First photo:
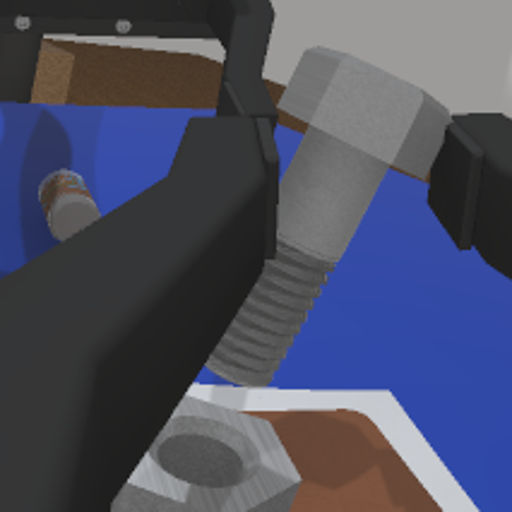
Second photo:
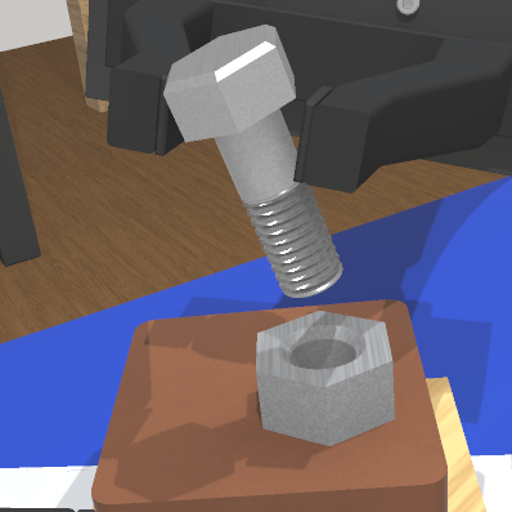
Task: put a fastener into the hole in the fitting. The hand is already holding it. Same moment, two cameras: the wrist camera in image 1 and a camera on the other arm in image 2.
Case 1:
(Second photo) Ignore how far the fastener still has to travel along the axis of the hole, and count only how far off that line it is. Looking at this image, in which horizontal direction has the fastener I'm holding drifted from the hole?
To the left.
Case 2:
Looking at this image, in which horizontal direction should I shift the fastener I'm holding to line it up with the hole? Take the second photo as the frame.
To the right.
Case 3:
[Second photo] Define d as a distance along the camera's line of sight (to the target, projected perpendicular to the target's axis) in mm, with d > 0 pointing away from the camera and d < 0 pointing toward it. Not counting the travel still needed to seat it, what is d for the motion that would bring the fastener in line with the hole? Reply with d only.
1.0
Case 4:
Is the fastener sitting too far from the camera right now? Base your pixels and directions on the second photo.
No
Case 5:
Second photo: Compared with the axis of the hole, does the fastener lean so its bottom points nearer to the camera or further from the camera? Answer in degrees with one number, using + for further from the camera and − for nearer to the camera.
4
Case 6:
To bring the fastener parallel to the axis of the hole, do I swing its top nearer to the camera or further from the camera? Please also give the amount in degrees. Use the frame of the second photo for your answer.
Further, 4 deg
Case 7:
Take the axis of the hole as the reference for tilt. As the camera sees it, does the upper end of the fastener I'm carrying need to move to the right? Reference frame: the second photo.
Yes
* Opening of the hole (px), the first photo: [203, 450]
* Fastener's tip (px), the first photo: [230, 365]
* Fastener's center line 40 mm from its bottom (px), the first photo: [371, 102]
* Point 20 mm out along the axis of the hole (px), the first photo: [237, 335]
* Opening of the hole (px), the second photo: [322, 346]
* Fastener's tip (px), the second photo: [312, 279]
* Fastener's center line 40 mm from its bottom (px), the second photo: [226, 74]
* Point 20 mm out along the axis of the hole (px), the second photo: [314, 249]
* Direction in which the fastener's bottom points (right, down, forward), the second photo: [0.40, 0.77, 0.50]
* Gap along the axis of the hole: 14.5 mm
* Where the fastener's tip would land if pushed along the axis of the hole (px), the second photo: [318, 349]
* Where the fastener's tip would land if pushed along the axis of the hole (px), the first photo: [206, 445]
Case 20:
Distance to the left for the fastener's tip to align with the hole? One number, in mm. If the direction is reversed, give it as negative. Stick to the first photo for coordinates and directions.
0.2
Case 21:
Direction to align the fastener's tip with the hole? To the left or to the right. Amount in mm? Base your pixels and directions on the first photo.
Left, 0.2 mm
